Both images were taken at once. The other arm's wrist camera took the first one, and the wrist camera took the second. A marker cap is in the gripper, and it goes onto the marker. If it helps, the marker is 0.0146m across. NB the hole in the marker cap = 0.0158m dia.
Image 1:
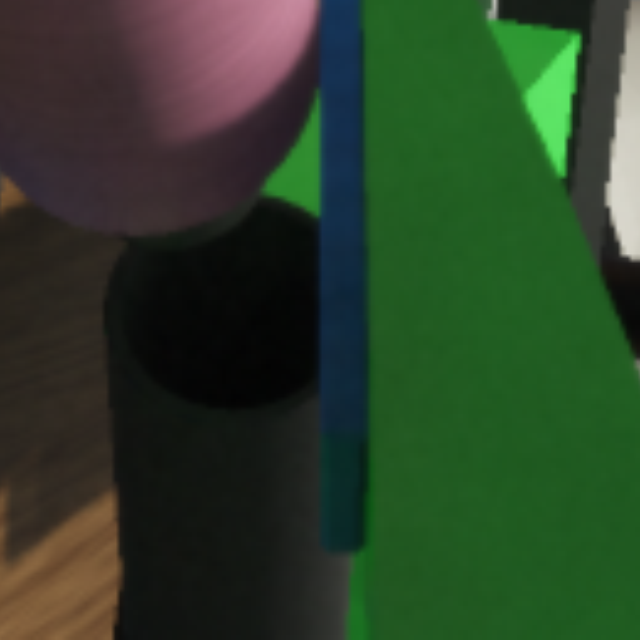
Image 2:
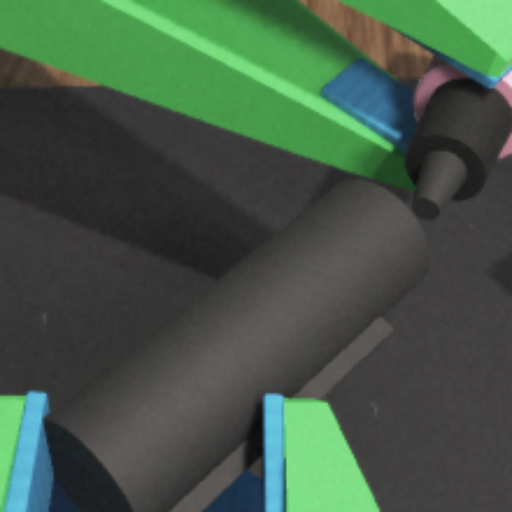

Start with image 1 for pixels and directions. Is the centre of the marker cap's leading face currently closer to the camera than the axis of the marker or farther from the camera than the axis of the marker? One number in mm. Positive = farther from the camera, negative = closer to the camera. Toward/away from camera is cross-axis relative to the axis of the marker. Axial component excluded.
-5

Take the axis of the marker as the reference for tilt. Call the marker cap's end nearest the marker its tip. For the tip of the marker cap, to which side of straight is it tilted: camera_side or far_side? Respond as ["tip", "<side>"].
["tip", "far_side"]

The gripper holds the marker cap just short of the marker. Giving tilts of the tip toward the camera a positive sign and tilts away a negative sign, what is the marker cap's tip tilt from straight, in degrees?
-16.1°

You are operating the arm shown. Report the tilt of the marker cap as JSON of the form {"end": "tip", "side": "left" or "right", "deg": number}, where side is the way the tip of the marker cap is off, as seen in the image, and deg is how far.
{"end": "tip", "side": "right", "deg": 8.8}

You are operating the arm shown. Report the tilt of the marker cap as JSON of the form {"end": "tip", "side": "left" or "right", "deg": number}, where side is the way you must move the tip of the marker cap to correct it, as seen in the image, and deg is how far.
{"end": "tip", "side": "left", "deg": 8.8}
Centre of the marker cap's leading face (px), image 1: (235, 302)
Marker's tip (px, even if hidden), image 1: (186, 190)
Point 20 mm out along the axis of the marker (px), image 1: (210, 271)
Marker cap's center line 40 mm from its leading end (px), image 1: (236, 586)
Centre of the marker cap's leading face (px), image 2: (378, 232)
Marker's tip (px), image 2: (425, 209)
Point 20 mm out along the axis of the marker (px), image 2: (382, 299)
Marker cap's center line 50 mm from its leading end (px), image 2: (120, 454)
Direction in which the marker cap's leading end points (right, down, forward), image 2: [0.68, -0.50, 0.54]
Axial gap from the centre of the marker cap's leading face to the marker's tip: 11 mm
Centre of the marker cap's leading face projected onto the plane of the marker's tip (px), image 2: (402, 185)
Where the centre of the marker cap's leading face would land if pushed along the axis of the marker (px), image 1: (223, 258)
